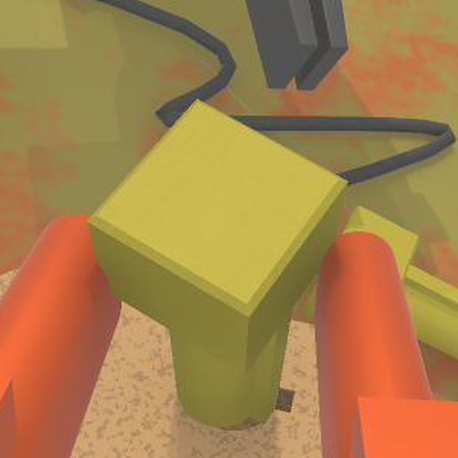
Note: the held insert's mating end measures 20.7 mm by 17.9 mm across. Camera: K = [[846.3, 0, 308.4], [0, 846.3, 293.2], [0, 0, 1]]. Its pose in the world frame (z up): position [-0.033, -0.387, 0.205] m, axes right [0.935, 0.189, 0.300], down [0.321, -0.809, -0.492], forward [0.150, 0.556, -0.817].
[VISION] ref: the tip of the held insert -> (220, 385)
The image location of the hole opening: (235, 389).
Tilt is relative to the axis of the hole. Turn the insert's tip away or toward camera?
toward

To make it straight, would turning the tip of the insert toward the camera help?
Yes

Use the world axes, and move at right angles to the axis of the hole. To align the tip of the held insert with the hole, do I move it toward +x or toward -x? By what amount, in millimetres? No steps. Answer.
+x, 2.9 mm

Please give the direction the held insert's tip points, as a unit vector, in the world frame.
[0.20, 0.10, -0.98]

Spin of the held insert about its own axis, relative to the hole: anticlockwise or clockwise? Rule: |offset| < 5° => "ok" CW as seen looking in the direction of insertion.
clockwise

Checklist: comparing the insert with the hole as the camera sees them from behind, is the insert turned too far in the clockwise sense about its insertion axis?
Yes

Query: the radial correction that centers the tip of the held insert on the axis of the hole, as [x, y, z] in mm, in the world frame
[2.9, 0.3, 0.7]

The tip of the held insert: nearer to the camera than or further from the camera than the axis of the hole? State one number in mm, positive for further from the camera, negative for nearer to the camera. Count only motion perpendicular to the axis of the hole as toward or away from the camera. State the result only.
+0.4

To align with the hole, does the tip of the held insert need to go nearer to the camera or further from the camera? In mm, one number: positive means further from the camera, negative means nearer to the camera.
-0.4

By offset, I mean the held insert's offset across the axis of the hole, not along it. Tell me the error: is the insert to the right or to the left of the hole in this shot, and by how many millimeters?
To the left, 2.9 millimeters

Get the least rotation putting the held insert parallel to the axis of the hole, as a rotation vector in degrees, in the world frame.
[-5, -2, -1]

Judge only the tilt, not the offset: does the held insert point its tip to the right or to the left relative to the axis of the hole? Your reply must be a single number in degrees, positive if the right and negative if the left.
0
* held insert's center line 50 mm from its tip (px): (221, 263)
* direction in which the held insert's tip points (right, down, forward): [-0.09, 0.46, 0.88]
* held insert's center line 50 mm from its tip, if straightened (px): (219, 235)
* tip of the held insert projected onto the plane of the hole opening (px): (221, 387)
